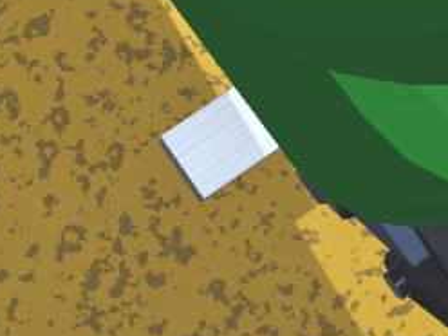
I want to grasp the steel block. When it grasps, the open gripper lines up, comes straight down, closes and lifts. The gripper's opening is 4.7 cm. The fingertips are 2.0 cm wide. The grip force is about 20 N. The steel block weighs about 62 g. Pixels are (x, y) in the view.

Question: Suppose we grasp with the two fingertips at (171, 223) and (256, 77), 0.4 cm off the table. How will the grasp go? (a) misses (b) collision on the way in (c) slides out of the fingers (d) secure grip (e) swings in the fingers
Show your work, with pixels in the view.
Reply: Way in: clear.
The fingers overlap it by 1.0 cm from their tips.
Width at the pads: 3.3 cm
Once gripped, the pads press on it head-on.
Weight: about 62 g
Center of mass: (222, 142), 0.1 cm horizontally from the middle of where it's gripped
The pads can hold that.
Answer: d
